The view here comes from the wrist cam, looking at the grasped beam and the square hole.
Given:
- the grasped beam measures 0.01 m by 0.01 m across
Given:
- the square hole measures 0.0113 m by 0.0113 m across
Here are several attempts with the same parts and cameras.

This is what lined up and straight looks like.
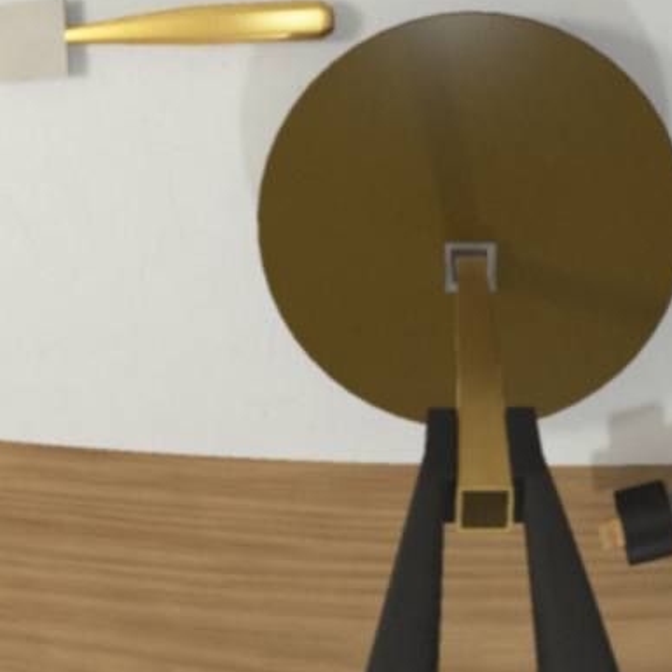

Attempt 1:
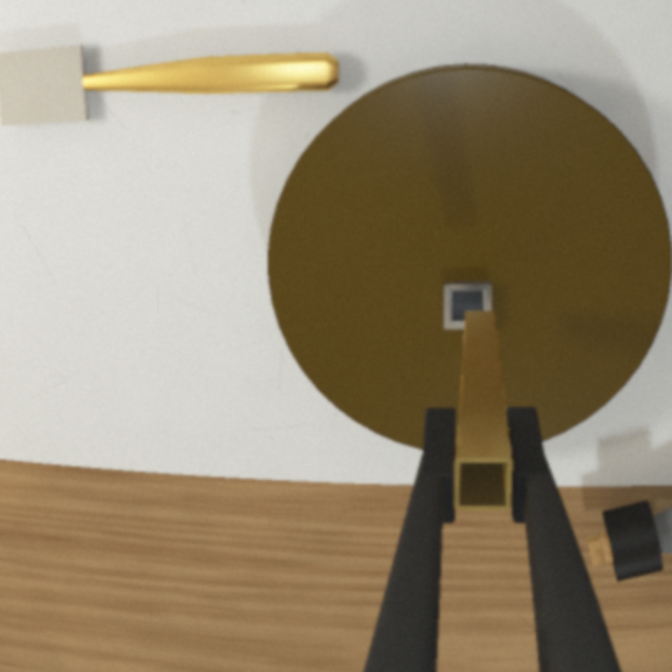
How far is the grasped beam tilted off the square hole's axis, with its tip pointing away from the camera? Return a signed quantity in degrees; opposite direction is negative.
10
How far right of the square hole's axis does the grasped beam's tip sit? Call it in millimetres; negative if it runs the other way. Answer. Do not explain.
3.8
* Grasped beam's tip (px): [479, 325]

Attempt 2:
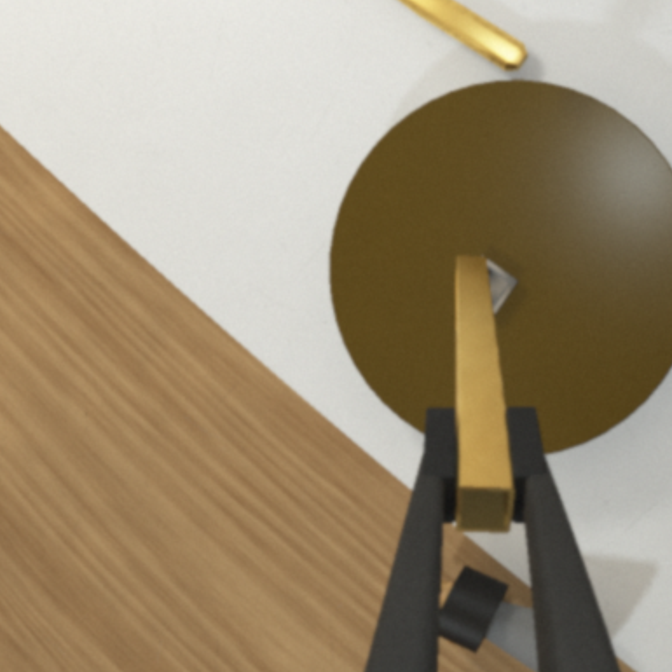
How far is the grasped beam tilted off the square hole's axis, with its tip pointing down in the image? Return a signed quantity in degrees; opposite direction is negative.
-20
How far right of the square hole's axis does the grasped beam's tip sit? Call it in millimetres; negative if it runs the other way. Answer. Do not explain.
3.1
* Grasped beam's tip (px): [471, 270]

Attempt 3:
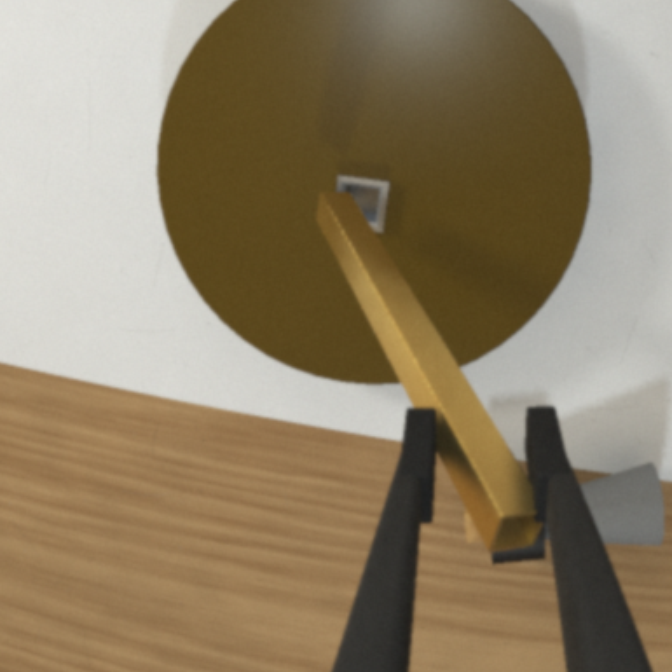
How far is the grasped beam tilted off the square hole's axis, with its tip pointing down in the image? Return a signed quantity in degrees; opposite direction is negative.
-18
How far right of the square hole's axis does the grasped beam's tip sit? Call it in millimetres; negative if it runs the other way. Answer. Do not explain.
-7.3
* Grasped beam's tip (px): [333, 206]

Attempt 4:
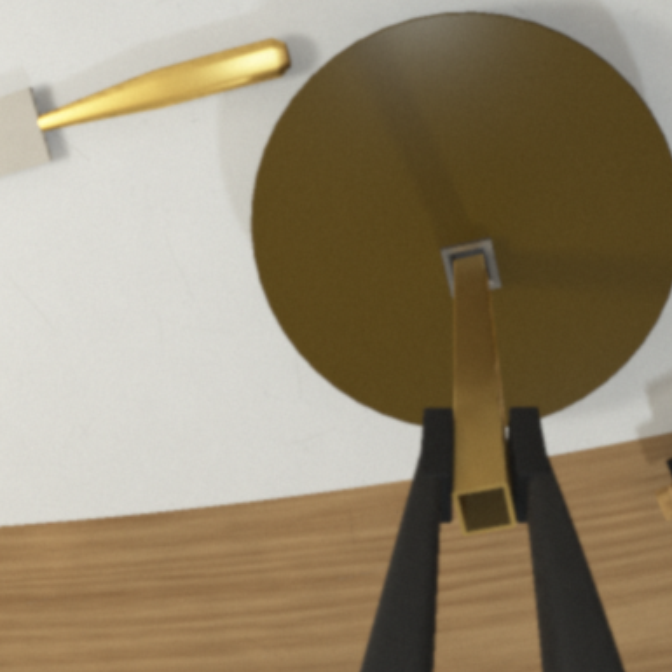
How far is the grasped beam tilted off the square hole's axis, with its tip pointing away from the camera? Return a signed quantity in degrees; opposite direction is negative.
0
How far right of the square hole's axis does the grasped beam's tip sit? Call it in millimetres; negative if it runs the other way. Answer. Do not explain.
0.0
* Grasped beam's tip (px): [471, 271]

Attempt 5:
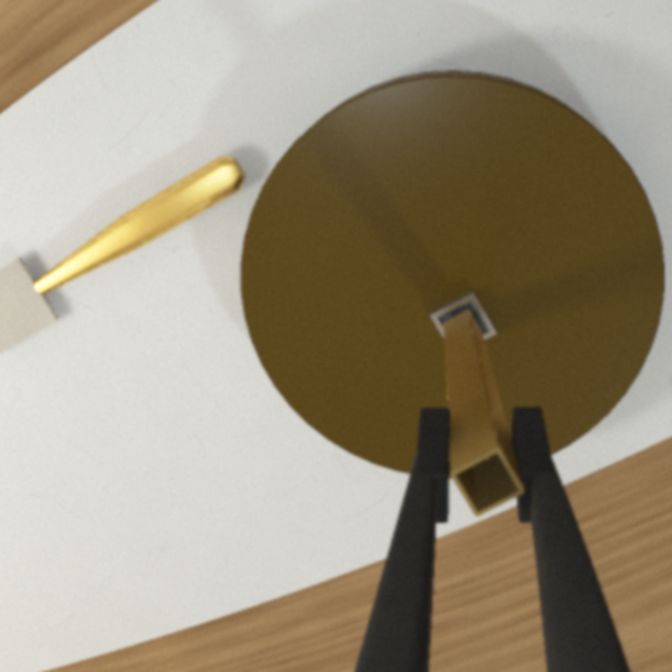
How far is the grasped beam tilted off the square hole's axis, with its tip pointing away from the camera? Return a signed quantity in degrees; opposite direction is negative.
11
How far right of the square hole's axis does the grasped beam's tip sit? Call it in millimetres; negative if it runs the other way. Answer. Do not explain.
-0.3
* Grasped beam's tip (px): [462, 328]

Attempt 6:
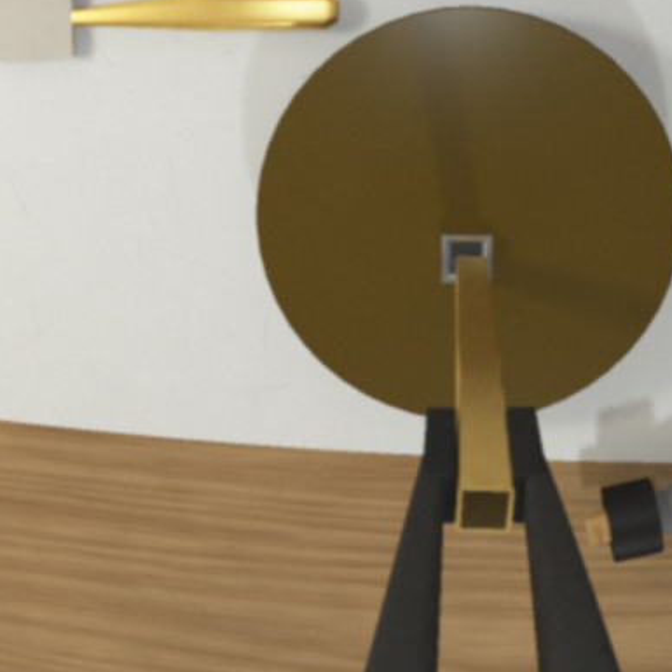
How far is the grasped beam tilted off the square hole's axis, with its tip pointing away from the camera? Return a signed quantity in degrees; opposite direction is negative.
0
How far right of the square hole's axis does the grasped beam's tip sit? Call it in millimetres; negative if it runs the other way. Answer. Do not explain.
1.2
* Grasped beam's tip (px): [471, 270]

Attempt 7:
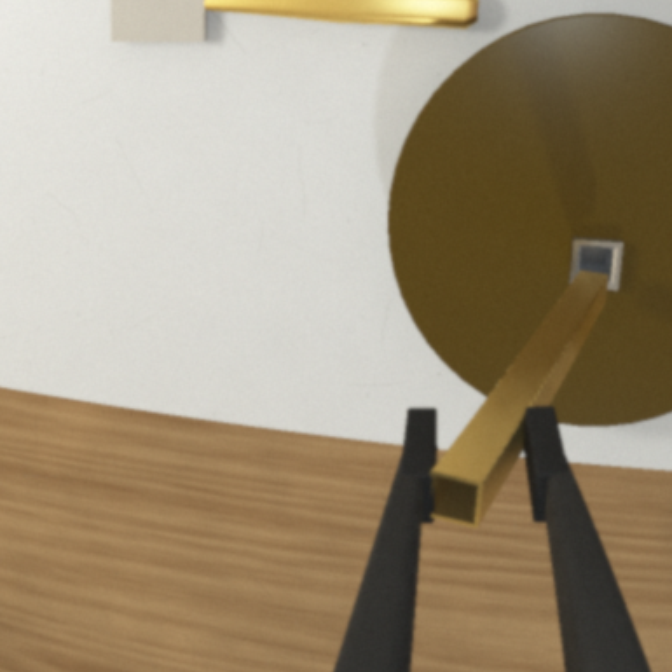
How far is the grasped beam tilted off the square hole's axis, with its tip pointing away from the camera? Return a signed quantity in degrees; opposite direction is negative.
6
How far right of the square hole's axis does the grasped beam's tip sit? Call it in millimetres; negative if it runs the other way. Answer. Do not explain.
-3.1
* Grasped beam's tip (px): [592, 286]
